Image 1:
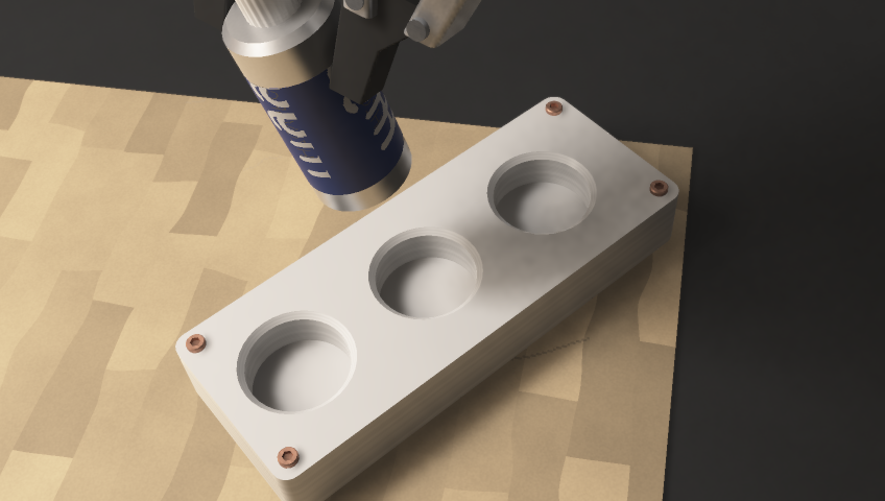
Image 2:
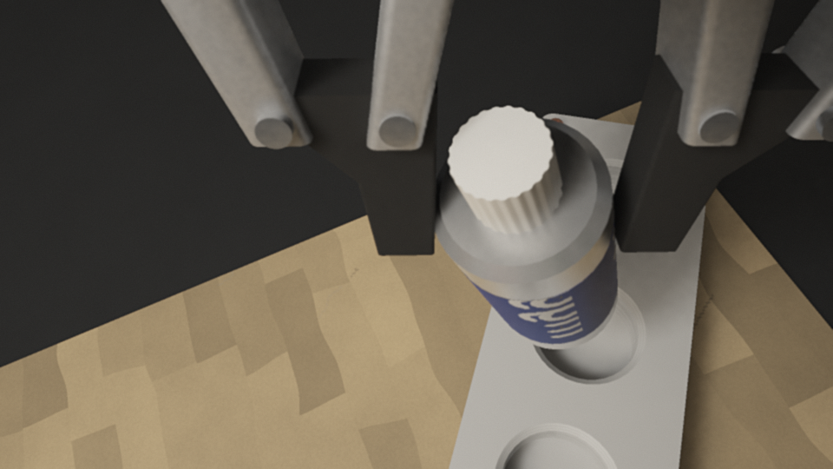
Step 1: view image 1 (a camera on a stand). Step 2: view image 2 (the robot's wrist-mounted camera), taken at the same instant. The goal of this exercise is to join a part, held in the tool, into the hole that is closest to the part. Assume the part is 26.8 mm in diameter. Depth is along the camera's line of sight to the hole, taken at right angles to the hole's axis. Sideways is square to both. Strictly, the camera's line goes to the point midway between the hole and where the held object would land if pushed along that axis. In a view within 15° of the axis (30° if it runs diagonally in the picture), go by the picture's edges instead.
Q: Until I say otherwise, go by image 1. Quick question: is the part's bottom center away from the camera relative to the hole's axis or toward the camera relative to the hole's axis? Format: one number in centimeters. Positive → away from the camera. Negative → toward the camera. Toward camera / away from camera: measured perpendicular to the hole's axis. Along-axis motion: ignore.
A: +0.44
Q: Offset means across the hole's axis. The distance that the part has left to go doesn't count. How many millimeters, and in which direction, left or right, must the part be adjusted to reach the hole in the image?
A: 12.2 mm, right
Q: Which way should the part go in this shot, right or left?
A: It should go right.
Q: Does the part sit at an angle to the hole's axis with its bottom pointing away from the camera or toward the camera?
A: Toward
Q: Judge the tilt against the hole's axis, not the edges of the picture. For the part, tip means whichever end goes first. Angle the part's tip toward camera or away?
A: away
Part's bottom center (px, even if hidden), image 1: (365, 175)
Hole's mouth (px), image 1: (425, 271)
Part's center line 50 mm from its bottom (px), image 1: (288, 32)
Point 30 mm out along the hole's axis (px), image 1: (416, 204)
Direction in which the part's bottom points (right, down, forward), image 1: [0.29, 0.58, 0.76]
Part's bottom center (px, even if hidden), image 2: (557, 292)
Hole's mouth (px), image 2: (586, 328)
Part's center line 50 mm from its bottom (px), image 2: (523, 211)
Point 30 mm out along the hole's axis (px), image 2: (601, 287)
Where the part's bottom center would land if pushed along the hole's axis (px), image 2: (546, 346)
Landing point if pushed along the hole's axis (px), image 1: (381, 266)
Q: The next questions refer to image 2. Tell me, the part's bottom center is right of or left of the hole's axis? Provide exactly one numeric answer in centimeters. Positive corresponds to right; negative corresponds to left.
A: -0.95
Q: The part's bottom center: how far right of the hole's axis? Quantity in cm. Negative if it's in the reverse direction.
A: -0.95
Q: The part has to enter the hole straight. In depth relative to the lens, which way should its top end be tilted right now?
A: Away from the lens
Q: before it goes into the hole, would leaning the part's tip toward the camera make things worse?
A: no
